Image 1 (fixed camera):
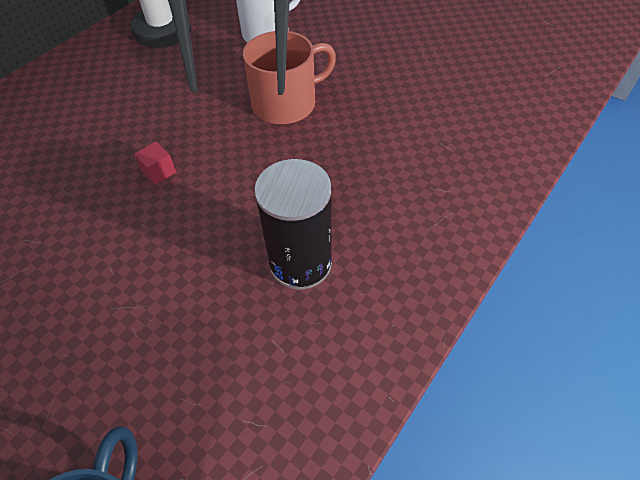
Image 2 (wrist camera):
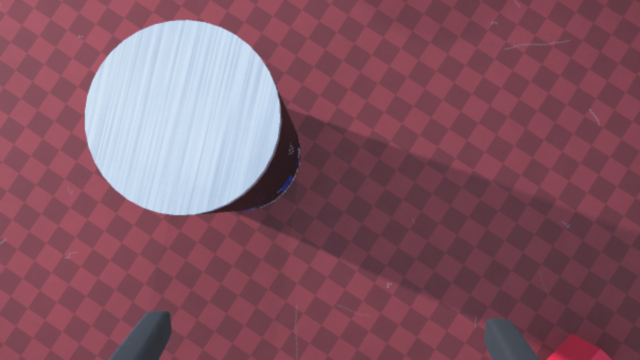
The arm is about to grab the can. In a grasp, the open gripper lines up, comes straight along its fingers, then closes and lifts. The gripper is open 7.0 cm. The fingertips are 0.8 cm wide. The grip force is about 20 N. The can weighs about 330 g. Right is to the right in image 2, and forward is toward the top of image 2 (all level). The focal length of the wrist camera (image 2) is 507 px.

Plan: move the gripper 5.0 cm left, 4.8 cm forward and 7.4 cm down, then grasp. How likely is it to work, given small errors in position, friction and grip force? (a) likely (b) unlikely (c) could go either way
a

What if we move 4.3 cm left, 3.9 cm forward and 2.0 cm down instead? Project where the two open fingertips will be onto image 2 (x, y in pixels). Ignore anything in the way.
[38, 156] and [297, 160]

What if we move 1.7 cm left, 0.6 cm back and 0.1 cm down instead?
[100, 347] and [409, 355]
